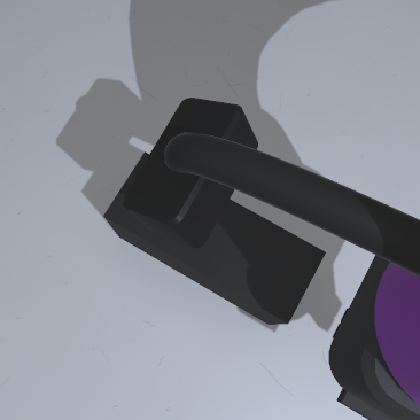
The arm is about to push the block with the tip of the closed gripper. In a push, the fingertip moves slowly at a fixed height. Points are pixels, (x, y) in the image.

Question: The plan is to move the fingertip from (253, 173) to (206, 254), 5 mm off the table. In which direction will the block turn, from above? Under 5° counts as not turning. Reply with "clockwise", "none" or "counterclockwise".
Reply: none
